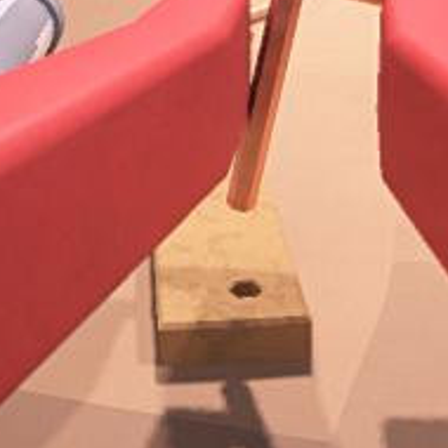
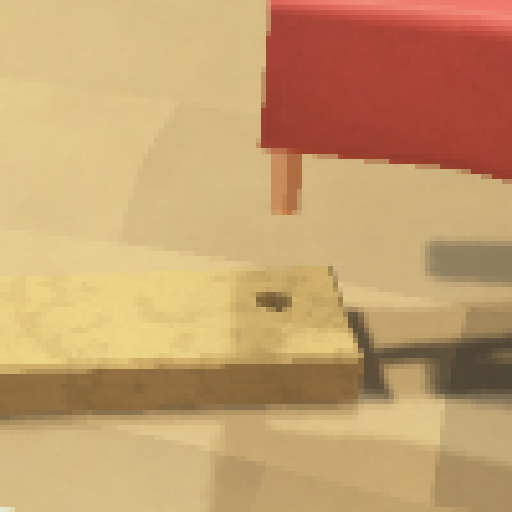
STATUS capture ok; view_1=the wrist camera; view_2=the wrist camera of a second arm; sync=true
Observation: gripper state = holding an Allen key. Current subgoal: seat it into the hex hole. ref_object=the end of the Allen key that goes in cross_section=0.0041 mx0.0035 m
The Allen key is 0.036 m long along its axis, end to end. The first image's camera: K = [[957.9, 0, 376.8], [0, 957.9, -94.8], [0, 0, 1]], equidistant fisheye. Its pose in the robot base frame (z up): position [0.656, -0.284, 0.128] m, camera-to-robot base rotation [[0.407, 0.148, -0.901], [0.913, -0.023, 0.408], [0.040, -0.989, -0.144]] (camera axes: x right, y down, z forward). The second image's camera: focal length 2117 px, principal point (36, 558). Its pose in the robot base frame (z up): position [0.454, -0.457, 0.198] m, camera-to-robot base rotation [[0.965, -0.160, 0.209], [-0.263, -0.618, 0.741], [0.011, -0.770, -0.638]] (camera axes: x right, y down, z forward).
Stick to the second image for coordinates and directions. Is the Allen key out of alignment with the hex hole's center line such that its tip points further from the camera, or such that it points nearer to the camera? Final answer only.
Nearer
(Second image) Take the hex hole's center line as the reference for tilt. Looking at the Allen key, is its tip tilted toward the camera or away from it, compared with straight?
toward
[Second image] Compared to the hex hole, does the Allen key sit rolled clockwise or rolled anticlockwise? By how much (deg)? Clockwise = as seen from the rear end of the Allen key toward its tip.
Can't tell exactly from this view: probably between 40° clockwise and 4° clockwise. A closer look or another angle would help.
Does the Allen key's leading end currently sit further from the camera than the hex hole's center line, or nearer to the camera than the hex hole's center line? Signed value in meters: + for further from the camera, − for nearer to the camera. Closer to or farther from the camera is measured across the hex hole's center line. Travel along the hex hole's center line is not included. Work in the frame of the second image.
-0.0007
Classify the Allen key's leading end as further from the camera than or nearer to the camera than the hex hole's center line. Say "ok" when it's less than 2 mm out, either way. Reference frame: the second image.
ok
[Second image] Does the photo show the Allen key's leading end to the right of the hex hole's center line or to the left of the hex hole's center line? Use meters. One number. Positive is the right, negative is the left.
0.0001
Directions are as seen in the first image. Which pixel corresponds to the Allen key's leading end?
(239, 207)
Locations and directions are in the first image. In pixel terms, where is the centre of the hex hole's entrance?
(245, 288)
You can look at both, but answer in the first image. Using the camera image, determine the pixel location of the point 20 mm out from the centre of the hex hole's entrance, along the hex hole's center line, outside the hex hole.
(244, 160)
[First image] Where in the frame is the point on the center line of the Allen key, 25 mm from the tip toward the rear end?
(278, 33)
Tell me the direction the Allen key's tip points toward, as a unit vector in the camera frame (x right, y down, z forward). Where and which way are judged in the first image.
[-0.24, 0.97, 0.09]
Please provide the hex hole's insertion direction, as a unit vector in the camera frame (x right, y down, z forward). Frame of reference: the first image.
[-0.04, 0.99, 0.14]
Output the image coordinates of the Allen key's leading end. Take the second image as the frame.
(284, 210)
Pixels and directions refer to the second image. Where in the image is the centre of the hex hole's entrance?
(275, 299)
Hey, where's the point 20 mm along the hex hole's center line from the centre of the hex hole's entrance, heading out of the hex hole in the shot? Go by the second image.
(289, 155)
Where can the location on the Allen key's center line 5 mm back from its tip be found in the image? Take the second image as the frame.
(286, 169)
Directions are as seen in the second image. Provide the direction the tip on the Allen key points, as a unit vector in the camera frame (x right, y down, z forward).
[0.01, 0.88, 0.47]
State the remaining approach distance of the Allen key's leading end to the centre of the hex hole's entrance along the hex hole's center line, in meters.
0.0131 m
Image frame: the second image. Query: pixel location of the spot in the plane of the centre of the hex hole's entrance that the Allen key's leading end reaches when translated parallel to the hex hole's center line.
(275, 302)
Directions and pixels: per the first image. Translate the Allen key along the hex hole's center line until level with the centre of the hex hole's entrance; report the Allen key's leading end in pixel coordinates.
(241, 288)
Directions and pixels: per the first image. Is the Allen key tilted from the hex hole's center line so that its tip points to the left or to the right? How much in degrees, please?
Left, 12°
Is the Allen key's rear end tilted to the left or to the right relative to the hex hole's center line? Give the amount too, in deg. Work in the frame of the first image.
Right, 12°
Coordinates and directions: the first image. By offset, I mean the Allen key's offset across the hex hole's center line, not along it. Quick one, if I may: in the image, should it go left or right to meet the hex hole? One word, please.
right
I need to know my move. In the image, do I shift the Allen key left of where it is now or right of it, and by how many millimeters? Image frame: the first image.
Right of it, 0.7 mm
